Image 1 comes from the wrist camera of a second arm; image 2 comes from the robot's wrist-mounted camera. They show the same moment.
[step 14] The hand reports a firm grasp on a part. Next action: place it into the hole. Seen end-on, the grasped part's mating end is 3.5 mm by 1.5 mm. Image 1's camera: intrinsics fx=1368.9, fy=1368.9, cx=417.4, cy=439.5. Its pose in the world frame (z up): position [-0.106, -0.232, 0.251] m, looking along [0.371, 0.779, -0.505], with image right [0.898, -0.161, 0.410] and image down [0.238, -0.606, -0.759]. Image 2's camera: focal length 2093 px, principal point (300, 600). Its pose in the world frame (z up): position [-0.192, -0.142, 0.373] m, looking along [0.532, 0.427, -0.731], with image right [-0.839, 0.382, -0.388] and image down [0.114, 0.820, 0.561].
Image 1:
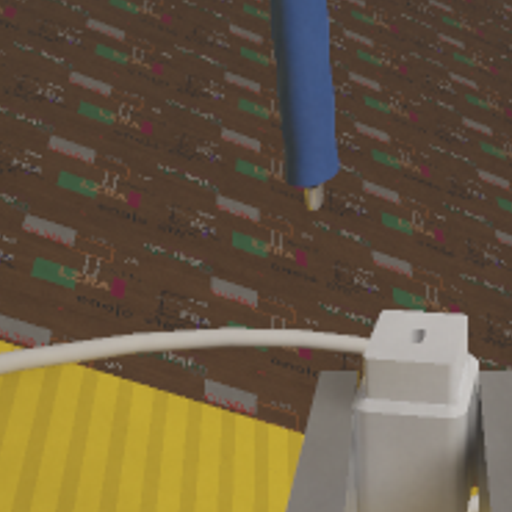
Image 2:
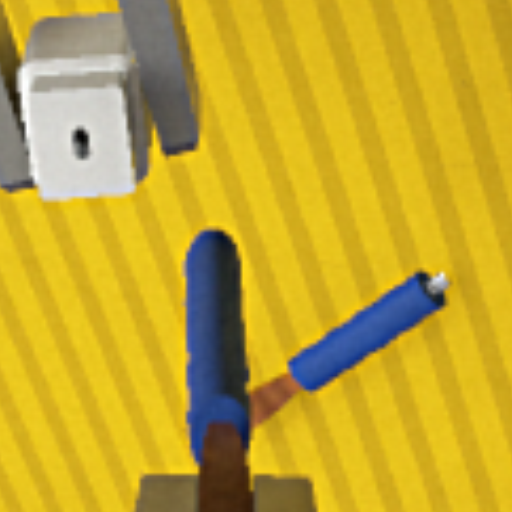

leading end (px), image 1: (315, 206)
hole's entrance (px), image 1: (417, 335)
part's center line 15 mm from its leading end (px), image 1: (305, 90)
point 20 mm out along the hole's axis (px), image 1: (415, 182)
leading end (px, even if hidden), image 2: (212, 252)
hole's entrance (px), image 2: (81, 143)
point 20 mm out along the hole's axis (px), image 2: (69, 210)
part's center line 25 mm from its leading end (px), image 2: (216, 345)
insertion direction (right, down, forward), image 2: [-0.03, -0.55, 0.84]
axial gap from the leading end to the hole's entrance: 12.3 mm
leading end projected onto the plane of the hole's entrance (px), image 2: (213, 210)
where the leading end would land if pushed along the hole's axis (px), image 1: (319, 294)
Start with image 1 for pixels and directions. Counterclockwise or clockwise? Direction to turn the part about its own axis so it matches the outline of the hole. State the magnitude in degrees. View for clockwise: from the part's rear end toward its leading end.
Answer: Unclear from this view: probably between 12° clockwise and 22° counterclockwise. A closer look or another angle would help.
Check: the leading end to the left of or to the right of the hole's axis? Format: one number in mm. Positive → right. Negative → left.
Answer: -12.3
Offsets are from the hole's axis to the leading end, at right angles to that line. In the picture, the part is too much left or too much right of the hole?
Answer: Too much left
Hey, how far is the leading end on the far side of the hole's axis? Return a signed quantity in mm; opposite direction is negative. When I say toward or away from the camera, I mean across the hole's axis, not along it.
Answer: 12.3
